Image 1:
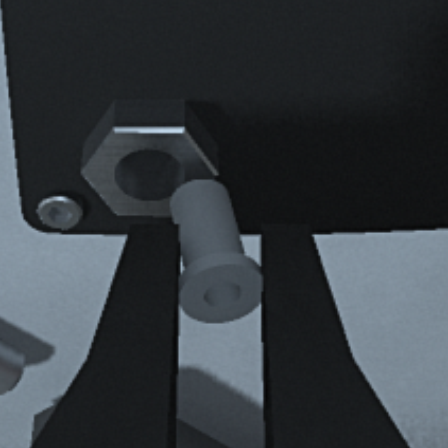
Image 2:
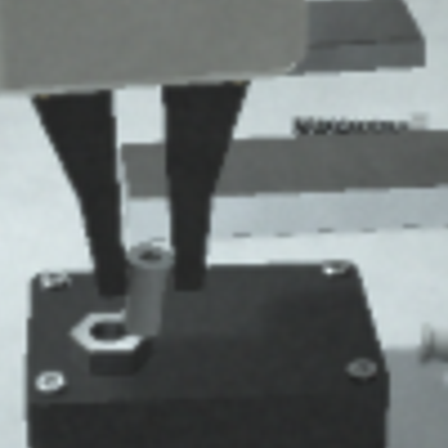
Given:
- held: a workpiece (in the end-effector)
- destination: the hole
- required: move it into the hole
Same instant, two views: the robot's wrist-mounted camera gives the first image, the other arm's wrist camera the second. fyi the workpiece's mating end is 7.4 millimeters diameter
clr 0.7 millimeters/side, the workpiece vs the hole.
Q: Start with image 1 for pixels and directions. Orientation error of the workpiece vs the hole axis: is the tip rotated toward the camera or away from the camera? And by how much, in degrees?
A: away, 1 degree
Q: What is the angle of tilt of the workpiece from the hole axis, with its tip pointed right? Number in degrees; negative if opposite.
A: -8
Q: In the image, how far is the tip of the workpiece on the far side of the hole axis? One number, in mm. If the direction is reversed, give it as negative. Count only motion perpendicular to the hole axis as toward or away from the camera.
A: 2.5
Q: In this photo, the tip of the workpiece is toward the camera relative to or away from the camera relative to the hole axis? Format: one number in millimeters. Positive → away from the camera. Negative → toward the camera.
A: 2.5
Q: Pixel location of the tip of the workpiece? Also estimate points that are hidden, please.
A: [199, 201]
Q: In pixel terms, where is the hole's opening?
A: [149, 175]
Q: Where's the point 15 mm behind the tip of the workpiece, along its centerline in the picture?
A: [220, 286]
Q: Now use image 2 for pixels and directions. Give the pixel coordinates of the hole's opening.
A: [110, 330]
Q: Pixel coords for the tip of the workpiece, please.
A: [141, 328]
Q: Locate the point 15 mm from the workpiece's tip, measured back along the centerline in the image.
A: [149, 263]
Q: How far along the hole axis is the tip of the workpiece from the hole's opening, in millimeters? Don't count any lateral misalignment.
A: 1.9 mm
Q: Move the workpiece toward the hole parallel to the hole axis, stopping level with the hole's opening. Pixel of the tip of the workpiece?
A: [141, 336]
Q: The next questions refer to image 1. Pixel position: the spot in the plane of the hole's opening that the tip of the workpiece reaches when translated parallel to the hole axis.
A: [199, 191]
